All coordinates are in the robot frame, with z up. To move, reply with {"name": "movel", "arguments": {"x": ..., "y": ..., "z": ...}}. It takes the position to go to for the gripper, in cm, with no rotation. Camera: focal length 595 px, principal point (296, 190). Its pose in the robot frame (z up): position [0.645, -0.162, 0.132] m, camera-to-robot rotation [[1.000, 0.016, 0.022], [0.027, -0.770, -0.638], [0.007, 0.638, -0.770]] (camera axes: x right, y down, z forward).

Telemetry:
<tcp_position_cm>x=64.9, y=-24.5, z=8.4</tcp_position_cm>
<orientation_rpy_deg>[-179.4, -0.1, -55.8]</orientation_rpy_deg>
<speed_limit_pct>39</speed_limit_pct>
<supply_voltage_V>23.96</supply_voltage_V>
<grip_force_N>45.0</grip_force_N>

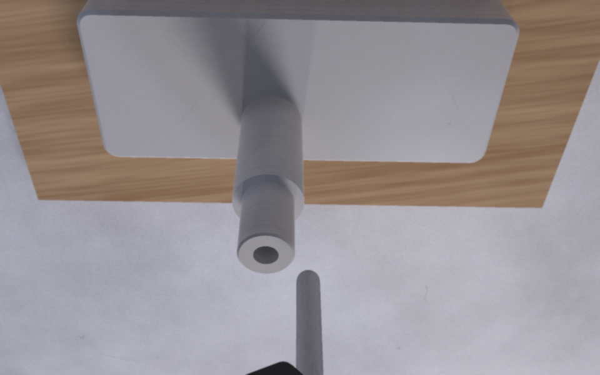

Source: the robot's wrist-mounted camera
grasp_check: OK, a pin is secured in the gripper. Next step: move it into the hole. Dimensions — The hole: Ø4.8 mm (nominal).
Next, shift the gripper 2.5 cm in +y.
{"name": "movel", "arguments": {"x": 64.9, "y": -22.0, "z": 8.4}}

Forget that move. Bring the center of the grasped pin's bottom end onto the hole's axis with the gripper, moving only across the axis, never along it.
{"name": "movel", "arguments": {"x": 64.1, "y": -24.4, "z": 8.4}}
